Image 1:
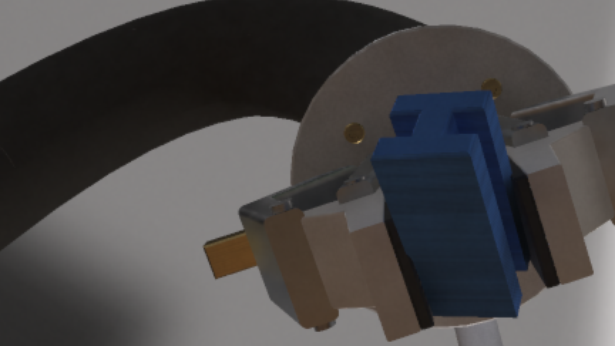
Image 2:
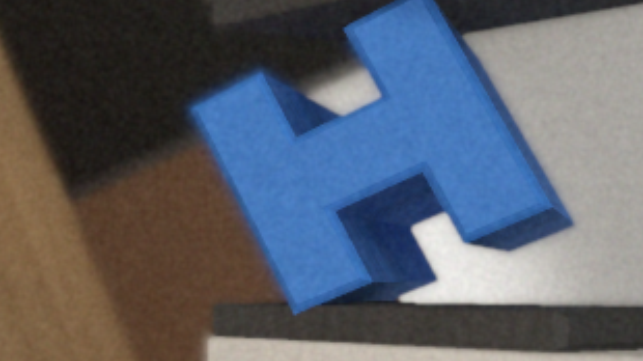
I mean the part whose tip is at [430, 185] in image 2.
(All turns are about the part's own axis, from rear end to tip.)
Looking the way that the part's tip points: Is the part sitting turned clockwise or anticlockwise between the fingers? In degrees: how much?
25.2° anticlockwise
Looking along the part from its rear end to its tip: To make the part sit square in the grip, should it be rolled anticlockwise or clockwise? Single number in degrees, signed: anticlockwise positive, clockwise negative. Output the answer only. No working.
-25.2
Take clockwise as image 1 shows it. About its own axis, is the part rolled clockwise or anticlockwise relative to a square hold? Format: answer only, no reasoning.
clockwise
